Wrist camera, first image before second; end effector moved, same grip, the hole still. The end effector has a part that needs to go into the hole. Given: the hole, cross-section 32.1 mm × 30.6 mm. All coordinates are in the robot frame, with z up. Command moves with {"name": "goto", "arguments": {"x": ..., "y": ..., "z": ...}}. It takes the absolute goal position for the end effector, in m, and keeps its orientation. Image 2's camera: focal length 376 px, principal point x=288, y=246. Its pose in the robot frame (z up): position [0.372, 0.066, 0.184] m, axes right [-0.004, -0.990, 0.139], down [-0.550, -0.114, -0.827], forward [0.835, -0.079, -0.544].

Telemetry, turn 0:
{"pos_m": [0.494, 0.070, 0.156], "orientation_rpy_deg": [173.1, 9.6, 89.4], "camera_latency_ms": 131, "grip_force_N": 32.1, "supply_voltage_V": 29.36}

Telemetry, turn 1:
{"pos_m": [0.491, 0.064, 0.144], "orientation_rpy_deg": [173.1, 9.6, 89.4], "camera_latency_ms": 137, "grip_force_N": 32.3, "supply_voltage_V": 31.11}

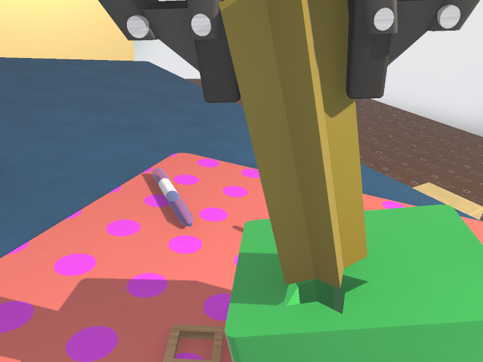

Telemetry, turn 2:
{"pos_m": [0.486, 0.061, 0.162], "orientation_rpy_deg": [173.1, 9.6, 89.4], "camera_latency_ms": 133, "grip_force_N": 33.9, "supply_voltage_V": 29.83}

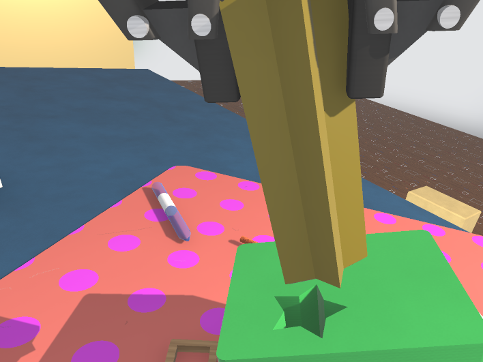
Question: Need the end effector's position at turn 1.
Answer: [0.491, 0.064, 0.144]
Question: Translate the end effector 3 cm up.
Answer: {"name": "goto", "arguments": {"x": 0.486, "y": 0.061, "z": 0.192}}
